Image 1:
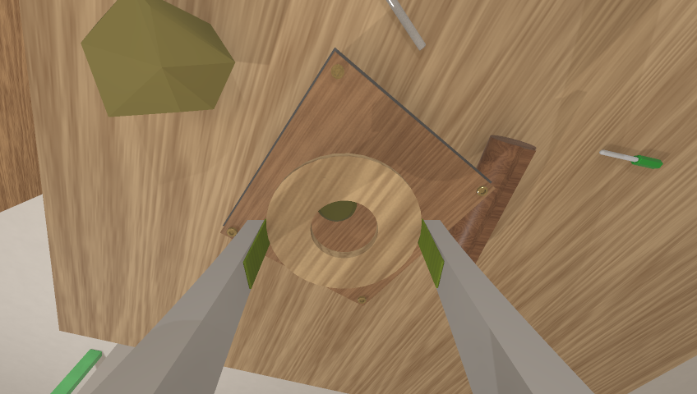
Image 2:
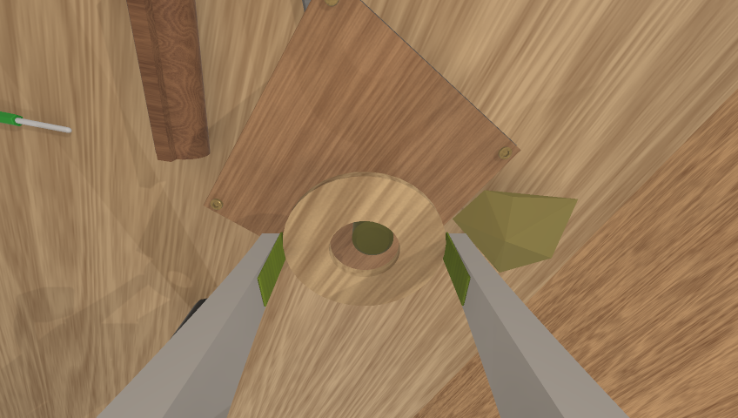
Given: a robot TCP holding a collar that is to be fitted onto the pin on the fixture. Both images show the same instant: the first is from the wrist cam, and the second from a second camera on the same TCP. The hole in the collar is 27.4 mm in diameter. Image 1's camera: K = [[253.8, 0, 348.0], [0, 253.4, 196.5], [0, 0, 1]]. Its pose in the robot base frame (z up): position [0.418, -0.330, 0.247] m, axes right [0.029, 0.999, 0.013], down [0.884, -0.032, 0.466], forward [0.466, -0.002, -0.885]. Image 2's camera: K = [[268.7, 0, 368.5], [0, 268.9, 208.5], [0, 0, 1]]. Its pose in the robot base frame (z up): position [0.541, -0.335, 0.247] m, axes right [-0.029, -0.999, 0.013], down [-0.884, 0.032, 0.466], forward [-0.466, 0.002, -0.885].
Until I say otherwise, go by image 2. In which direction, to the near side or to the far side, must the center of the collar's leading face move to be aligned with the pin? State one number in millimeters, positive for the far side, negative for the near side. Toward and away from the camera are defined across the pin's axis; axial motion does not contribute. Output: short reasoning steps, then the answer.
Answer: Image 2: leading end at [364, 244], pin at [372, 241]
Image 1: leading end at [344, 225], pin at [336, 206]
Let g be the gap along the axis, d the offset away from image 2's camera, and s the offset to the right in image 2
s ≈ -3.5 mm
In image 2 it looks 1.1 mm out along the axis: 0.57 g + 0.82 d + 0.02 s = 1.1
In image 1 it looks 7.8 mm out along the axis: 0.5 g - 0.86 d + 0.08 s = 7.8
Solving: g = 8.5 mm, d = -4.5 mm
Answer: 4.5
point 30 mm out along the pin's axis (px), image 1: [333, 251]
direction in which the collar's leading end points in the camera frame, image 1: [-0.02, -0.43, 0.90]
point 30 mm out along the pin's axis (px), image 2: [375, 292]
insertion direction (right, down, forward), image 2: [-0.01, -0.47, 0.88]
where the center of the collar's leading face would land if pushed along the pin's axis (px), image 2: [364, 232]
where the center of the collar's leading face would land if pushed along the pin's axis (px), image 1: [344, 214]
